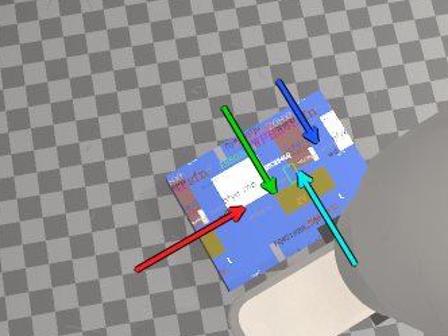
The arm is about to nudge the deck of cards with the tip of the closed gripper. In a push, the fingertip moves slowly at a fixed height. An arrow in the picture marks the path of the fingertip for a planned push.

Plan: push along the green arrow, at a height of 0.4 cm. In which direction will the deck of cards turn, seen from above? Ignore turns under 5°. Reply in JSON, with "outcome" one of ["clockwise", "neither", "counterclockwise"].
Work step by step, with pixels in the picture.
The push goes from (224, 108) to (273, 191).
In the picture, it goes mostly down.
The center of mass is at (274, 189).
The push's line passes through the center of mass.
Pushing down, through the center of mass, slides it with almost no turn.
Answer: {"outcome": "neither"}
